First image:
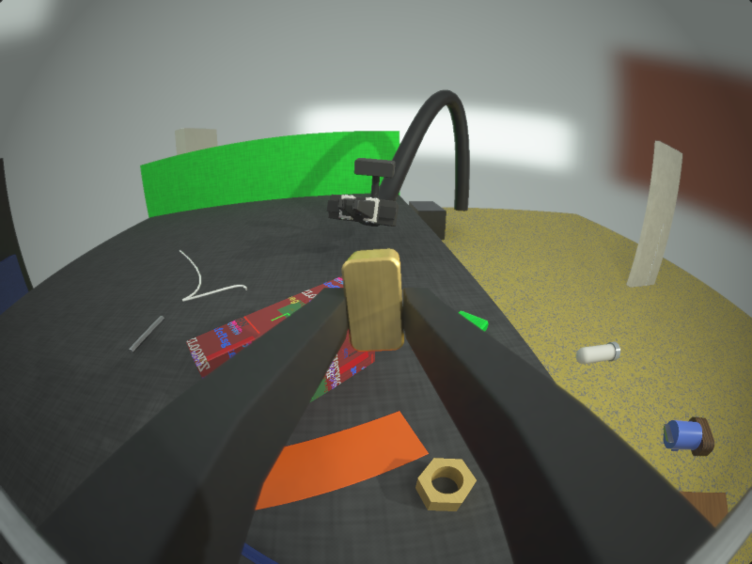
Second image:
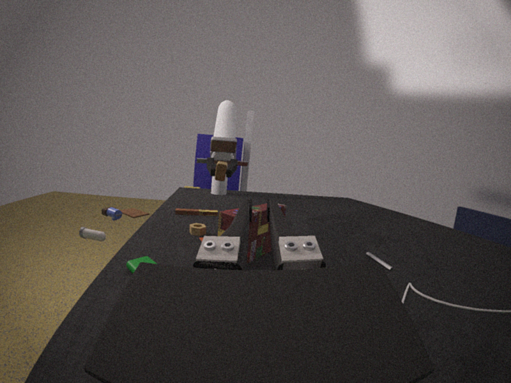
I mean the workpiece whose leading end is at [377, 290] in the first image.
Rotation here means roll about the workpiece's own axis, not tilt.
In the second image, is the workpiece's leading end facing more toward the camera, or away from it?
Toward
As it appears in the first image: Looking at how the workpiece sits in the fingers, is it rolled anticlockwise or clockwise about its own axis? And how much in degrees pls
Anticlockwise, 5 deg
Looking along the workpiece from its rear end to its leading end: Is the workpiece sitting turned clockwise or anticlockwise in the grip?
Anticlockwise
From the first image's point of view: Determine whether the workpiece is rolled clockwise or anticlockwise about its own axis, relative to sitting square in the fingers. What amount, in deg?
Anticlockwise, 5 deg
